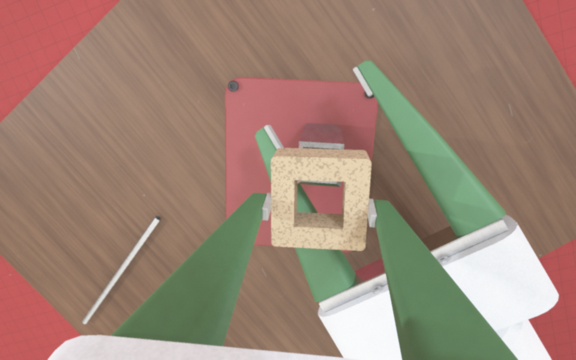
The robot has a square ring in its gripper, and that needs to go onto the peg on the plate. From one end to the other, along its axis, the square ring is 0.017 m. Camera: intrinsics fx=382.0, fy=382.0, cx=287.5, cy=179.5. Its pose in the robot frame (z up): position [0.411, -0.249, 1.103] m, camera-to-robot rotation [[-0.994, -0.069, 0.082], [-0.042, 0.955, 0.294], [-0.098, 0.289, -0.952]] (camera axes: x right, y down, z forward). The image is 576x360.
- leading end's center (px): x=319, y=191
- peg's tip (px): x=320, y=165
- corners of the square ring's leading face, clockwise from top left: x=276, y=147, x=367, y=150, x=361, y=234, x=276, y=230
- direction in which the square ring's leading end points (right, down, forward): [0.10, -0.29, 0.95]
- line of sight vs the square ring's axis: 19°
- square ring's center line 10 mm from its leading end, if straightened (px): x=319, y=199
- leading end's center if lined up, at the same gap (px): x=319, y=166
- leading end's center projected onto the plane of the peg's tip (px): x=320, y=190

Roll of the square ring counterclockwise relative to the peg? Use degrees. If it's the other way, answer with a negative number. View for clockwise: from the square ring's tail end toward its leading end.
2

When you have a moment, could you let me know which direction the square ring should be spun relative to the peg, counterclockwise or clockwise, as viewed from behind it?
Clockwise

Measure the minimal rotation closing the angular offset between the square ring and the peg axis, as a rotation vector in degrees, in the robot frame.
[0, 0, 0]

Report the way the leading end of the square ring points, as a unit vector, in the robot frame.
[0.00, 0.00, -1.00]

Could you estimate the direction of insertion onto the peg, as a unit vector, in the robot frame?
[0.00, 0.00, -1.00]

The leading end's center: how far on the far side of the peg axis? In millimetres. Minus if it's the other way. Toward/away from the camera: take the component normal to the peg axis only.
12

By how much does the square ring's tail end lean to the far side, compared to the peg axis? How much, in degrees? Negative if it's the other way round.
0

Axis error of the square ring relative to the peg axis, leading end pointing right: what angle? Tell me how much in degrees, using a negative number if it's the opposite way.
0

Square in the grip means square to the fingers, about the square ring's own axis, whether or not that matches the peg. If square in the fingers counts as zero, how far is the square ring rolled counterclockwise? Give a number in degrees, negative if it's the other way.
1

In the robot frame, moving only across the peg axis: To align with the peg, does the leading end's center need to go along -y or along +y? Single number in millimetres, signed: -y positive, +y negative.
12
